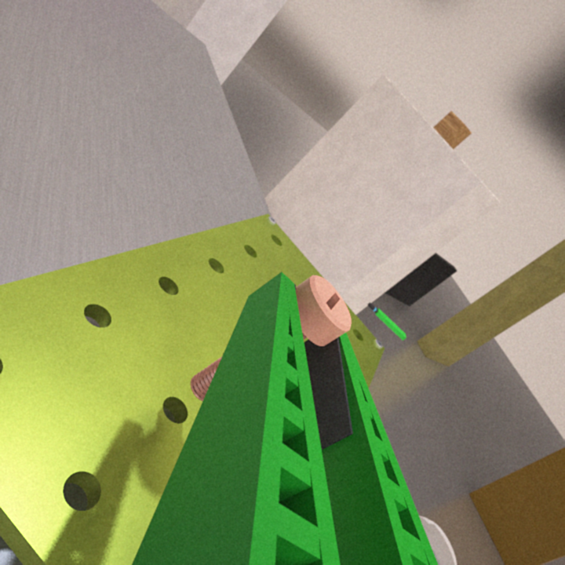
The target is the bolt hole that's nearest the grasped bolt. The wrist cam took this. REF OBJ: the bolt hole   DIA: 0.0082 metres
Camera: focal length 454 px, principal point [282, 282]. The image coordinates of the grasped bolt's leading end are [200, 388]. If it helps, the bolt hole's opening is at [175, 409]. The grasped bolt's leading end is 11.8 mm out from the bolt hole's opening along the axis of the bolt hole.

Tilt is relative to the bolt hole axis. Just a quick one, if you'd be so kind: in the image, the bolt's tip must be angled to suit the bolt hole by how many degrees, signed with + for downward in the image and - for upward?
+6°
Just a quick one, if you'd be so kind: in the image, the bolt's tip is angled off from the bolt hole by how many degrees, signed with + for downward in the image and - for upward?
-6°
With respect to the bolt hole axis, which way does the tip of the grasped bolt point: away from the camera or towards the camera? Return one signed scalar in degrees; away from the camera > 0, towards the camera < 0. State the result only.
-3
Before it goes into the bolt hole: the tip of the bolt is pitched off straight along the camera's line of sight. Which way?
Toward the lens
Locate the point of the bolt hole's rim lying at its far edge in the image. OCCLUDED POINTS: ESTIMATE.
[183, 402]
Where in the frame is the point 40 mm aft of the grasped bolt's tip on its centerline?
[317, 311]
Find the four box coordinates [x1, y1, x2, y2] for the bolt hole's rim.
[162, 396, 187, 423]
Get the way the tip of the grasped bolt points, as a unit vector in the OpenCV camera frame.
[-0.75, 0.54, 0.38]
